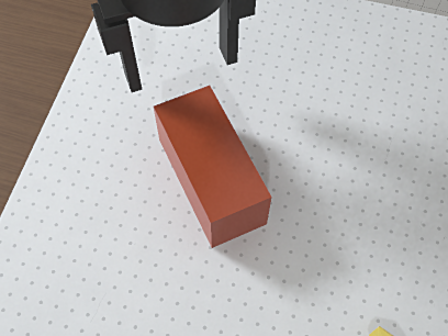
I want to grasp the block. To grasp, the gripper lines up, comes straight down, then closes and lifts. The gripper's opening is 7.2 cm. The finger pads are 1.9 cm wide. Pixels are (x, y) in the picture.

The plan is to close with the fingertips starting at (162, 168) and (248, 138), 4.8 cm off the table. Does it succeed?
Yes
